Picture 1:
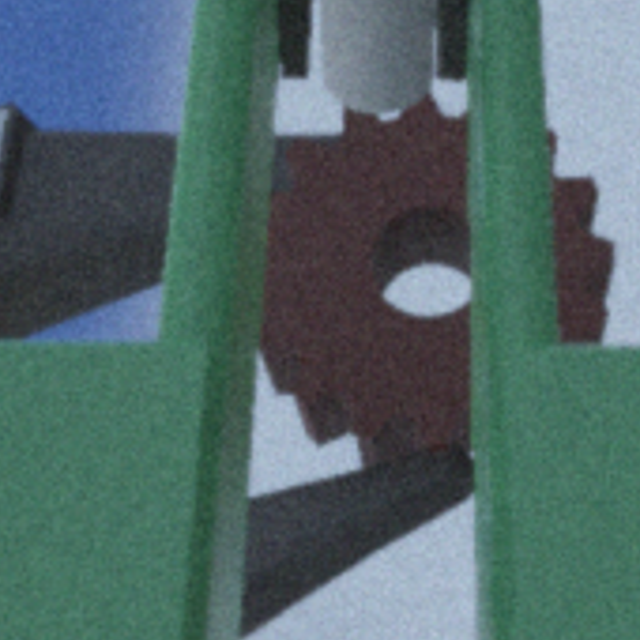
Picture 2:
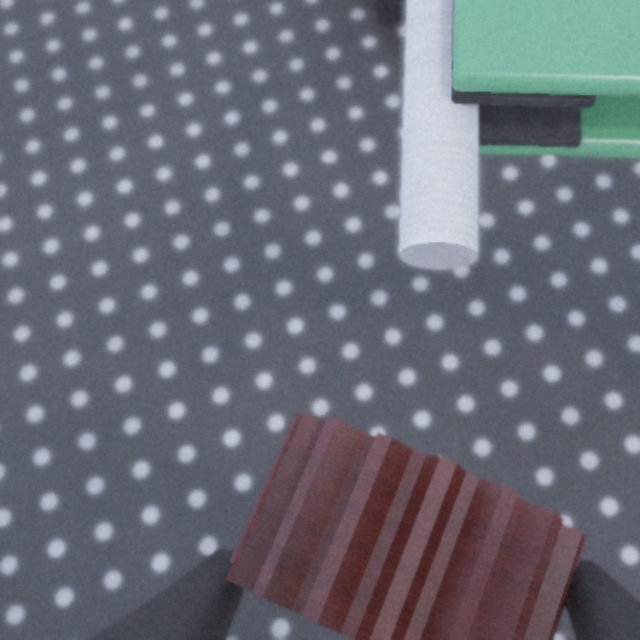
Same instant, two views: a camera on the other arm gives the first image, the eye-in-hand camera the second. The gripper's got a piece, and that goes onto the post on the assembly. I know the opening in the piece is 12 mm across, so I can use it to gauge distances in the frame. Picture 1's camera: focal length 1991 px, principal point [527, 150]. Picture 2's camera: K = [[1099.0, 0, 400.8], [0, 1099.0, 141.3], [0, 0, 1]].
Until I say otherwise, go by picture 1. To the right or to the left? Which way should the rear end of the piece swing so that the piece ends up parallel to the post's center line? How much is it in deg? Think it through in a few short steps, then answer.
Leading end at [428, 260]
20 mm back along its center line: [431, 314]
If it were straight, that would be at [425, 372]
The difference has a component of 6.0 px to the right
At about 8.91 px/mm, that's 6.0 / 8.91 = 0.7 mm
Its rear end leans asin(0.7 / 20) = 2° that way, so its leading end points to the left
Final answer: left, 2°
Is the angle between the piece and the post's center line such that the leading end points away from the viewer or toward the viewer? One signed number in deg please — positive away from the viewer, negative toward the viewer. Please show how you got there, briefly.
Leading end at [428, 260]
20 mm back along its center line: [431, 314]
If it were straight, that would be at [425, 372]
The difference has a component of 51.1 px away from the viewer
At about 7.2 px/mm, that's 51.1 / 7.2 = 7.1 mm
Its rear end leans asin(7.1 / 20) = 21° that way, so its leading end points toward the viewer
Final answer: -21
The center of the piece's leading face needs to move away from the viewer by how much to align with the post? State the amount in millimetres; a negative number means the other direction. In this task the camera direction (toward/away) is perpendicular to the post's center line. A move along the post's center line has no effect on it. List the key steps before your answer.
Picture 1: leading end at [428, 260], post at [378, 72]
Picture 2: leading end at [436, 479], post at [438, 256]
Let g be the gap along the axis, d the offset away from picture 1's camera, and s the offset to the right in picture 1
s ≈ 5.2 mm
In picture 1 it looks 19.4 mm out along the axis: 0.7 g - 0.72 d + 0.01 s = 19.4
In picture 2 it looks 0.1 mm across the axis (right is positive): -1.0 d - 0.02 s = 0.1
Solving: g = 27.4 mm, d = -0.2 mm
Final answer: 0.2
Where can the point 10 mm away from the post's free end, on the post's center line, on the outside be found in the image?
[378, 144]
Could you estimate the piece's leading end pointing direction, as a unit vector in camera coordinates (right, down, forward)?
[0.03, -0.36, -0.93]
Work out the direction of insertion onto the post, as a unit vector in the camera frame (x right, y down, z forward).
[0.05, -0.67, -0.74]
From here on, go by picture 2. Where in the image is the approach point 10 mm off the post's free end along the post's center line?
[437, 330]
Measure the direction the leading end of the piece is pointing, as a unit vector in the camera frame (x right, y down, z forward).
[0.38, -0.85, 0.37]
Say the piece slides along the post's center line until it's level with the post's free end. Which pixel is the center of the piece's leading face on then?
[439, 269]
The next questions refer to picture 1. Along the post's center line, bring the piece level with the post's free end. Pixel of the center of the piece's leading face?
[433, 75]
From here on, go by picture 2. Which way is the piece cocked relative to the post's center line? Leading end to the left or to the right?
right
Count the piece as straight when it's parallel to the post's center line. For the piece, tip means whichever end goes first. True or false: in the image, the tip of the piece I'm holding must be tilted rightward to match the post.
False
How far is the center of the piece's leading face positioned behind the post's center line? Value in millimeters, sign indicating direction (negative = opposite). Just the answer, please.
5.2
